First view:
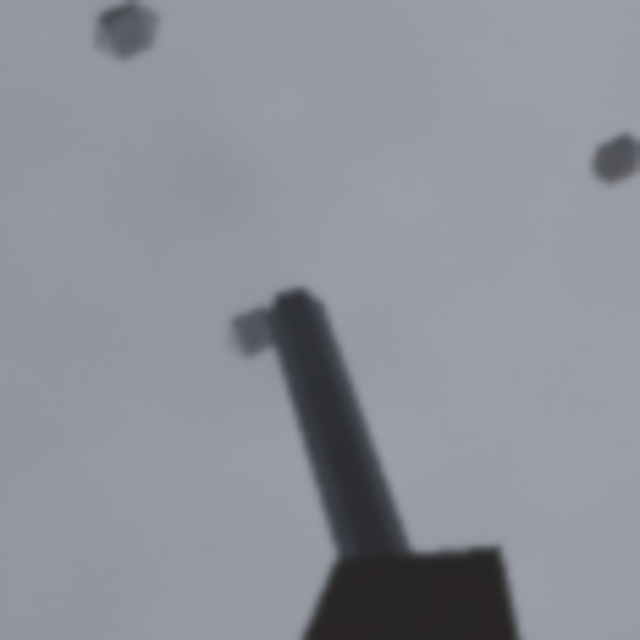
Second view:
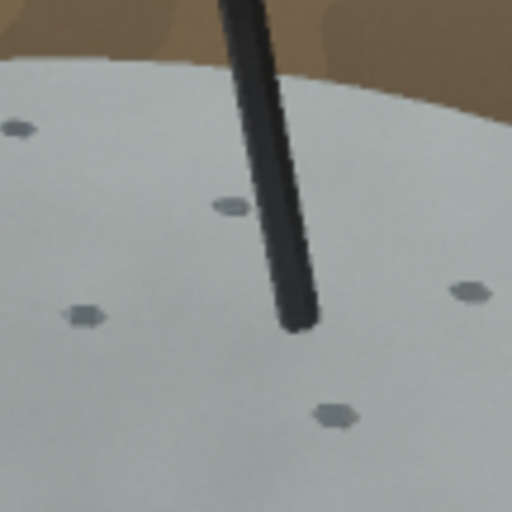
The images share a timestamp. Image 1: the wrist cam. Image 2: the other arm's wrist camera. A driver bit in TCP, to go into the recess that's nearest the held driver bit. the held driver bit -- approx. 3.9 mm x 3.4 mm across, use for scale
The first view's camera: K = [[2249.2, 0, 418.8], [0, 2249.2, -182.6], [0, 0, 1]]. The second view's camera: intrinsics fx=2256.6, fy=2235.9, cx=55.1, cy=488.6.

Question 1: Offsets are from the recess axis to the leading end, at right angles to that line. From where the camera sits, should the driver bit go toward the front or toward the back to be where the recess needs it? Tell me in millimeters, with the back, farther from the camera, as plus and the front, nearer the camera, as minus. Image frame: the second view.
-5.1 mm

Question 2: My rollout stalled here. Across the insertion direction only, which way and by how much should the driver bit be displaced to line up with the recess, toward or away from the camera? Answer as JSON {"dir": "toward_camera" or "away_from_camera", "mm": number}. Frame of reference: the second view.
{"dir": "toward_camera", "mm": 5.1}

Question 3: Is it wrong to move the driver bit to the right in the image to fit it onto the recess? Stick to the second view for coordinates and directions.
No

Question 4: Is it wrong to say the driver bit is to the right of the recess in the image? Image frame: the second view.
Yes

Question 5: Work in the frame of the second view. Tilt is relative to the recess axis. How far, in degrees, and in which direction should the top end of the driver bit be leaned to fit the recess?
16° to the right

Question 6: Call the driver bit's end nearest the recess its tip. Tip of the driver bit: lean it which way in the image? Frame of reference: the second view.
Left

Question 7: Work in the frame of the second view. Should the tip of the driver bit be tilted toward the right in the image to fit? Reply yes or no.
no

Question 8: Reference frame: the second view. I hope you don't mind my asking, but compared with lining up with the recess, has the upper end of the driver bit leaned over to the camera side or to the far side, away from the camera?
Far side

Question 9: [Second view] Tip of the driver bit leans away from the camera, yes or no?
No
